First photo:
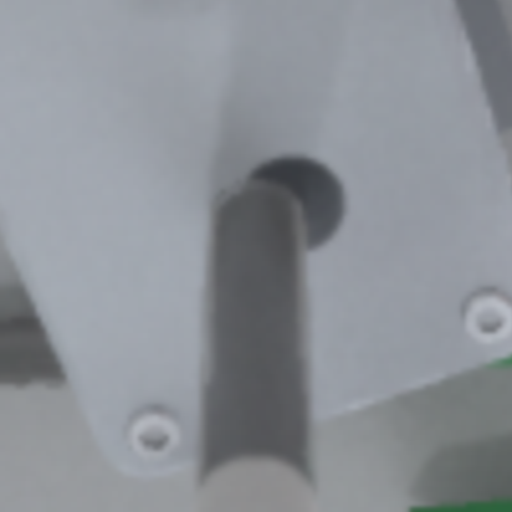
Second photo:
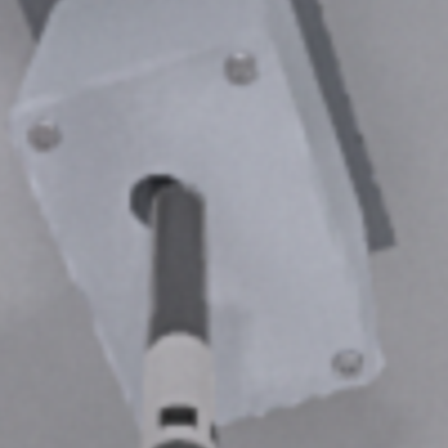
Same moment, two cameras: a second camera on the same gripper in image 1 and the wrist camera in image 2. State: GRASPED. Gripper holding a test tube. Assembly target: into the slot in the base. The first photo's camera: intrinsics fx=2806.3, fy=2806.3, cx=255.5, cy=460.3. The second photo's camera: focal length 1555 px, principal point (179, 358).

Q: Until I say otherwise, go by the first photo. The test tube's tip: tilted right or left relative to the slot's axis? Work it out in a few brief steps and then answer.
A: Tip at (256, 220)
30 mm back along its center line: (256, 383)
If it were straight, that would be at (274, 384)
The difference has a component of 18.2 px left
At about 13.15 px/mm, that's 18.2 / 13.15 = 1.4 mm
Its back end leans asin(1.4 / 30) = 3° that way, so its tip points right
Answer: Right
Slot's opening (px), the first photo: (291, 205)
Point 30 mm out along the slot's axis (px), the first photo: (314, 365)
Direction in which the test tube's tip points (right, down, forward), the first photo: [0.00, -0.49, 0.87]
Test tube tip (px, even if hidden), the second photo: (179, 206)
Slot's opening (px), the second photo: (159, 201)
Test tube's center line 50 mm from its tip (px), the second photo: (179, 367)
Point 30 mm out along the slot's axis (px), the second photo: (146, 288)
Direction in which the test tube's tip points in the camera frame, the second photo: [0.00, -0.49, 0.87]
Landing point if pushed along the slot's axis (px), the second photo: (179, 200)
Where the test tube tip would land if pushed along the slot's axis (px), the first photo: (254, 209)
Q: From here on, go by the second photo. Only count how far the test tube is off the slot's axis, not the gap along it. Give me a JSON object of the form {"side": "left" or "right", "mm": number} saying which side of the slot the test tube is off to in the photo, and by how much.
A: {"side": "right", "mm": 3.1}
